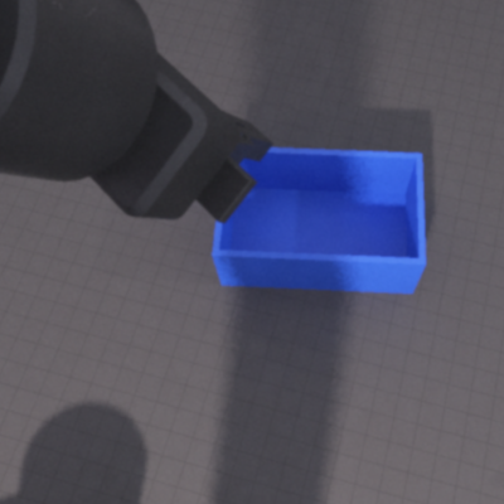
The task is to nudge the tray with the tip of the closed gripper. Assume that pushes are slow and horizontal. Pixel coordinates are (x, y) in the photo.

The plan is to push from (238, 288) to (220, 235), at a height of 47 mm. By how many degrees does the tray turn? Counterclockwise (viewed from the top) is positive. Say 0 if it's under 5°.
-17
